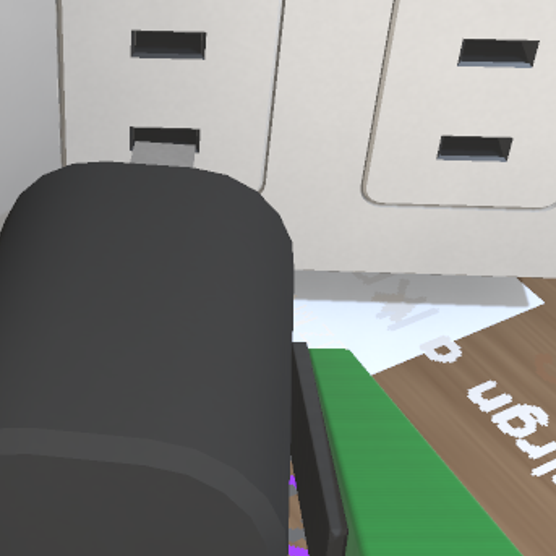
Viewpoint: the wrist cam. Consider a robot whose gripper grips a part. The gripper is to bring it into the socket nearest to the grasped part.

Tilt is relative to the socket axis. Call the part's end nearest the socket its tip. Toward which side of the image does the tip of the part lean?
Right
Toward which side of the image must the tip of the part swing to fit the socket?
Left
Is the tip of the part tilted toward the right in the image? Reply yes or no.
yes
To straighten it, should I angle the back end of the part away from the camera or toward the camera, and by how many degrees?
Away from the camera, 9 degrees
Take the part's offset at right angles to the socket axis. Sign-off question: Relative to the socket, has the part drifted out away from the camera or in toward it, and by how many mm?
Out away from the camera, 4.1 mm
